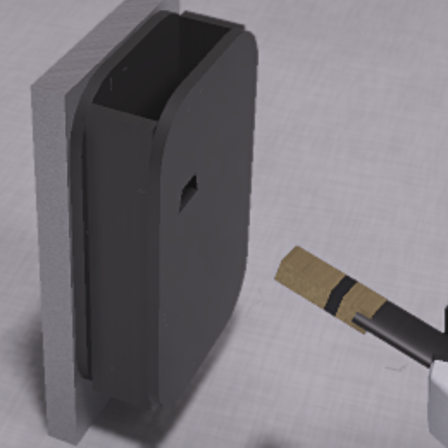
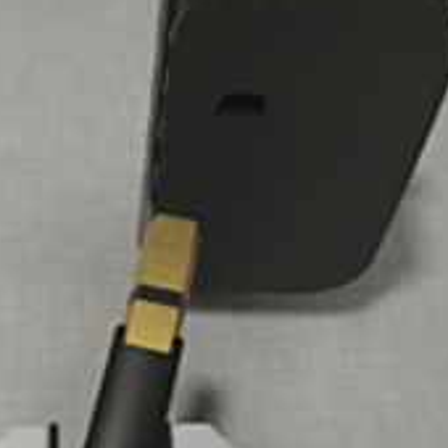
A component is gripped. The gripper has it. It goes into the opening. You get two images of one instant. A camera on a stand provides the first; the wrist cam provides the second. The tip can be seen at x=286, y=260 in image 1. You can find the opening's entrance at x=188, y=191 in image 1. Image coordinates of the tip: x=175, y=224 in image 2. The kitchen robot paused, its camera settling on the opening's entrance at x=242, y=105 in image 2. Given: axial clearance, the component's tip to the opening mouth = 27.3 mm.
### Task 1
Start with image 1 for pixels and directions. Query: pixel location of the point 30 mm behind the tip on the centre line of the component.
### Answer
x=417, y=339
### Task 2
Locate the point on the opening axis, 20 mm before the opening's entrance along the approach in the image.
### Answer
x=275, y=217
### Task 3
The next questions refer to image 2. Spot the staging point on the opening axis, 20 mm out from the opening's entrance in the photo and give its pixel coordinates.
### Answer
x=250, y=192
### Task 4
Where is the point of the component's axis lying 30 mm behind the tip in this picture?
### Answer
x=130, y=413
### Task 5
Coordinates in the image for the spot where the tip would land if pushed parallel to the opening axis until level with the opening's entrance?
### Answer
x=174, y=100
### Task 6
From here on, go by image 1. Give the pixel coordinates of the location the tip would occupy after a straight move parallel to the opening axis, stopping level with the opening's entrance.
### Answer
x=163, y=222
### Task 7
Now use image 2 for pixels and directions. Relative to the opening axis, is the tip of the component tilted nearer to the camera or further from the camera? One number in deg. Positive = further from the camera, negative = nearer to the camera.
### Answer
-8
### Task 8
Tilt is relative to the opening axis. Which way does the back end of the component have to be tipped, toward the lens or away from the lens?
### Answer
Toward the lens
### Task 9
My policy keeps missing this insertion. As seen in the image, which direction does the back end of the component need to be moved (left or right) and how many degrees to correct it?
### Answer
Right, 11 degrees
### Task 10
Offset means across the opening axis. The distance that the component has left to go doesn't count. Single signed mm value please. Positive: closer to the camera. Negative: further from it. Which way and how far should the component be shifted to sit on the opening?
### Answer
-2
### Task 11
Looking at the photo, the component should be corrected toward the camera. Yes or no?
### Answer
No
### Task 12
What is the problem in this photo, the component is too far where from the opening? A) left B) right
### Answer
A
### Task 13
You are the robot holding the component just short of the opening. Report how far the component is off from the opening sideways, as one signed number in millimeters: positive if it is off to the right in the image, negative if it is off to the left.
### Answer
-12 mm
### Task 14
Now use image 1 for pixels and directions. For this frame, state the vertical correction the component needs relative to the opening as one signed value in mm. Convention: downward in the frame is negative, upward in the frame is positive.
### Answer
+8 mm
